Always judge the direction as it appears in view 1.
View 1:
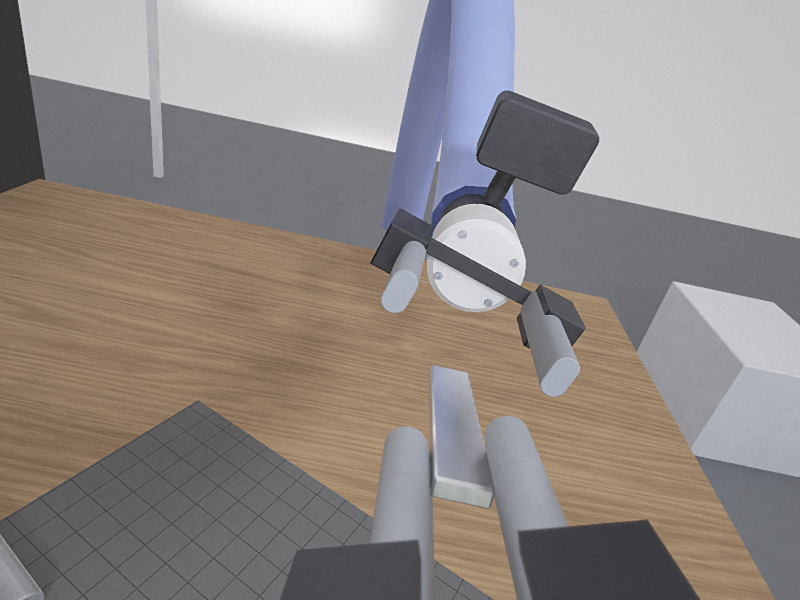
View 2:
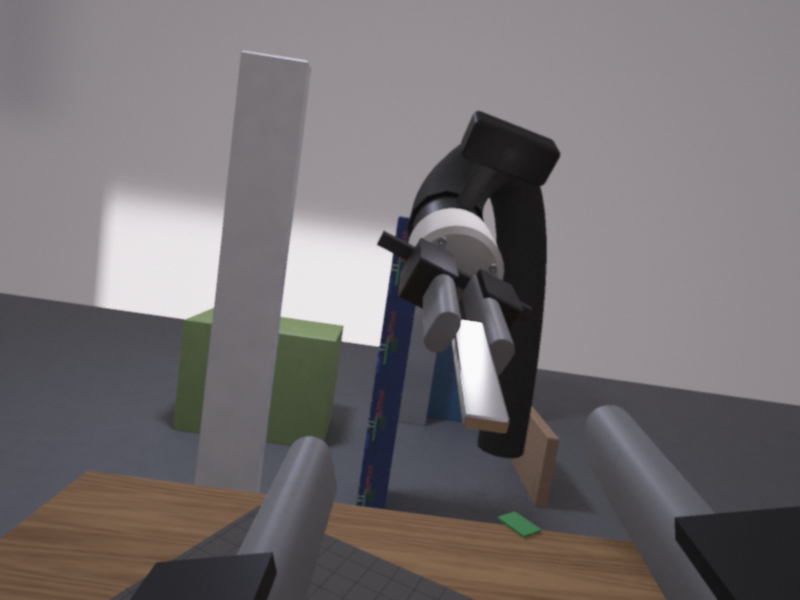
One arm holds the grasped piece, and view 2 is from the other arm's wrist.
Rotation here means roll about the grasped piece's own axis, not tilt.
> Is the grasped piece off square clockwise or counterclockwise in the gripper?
Clockwise
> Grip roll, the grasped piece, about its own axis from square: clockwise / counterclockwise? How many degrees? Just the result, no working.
20° clockwise
